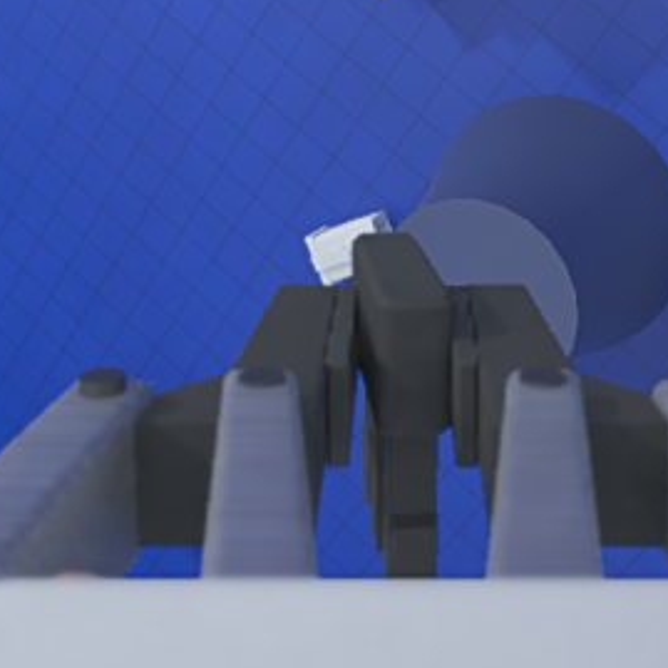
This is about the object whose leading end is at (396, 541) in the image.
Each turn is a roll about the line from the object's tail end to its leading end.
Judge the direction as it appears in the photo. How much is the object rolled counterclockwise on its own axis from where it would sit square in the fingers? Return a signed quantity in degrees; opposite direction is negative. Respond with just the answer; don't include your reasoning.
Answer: +7
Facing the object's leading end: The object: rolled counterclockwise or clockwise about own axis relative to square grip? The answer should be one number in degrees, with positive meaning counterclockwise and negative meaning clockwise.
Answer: -7
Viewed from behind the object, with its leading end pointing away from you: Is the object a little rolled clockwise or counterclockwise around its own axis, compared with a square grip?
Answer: Counterclockwise
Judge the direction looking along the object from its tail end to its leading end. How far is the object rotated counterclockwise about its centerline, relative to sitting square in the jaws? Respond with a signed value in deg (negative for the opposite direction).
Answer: +7
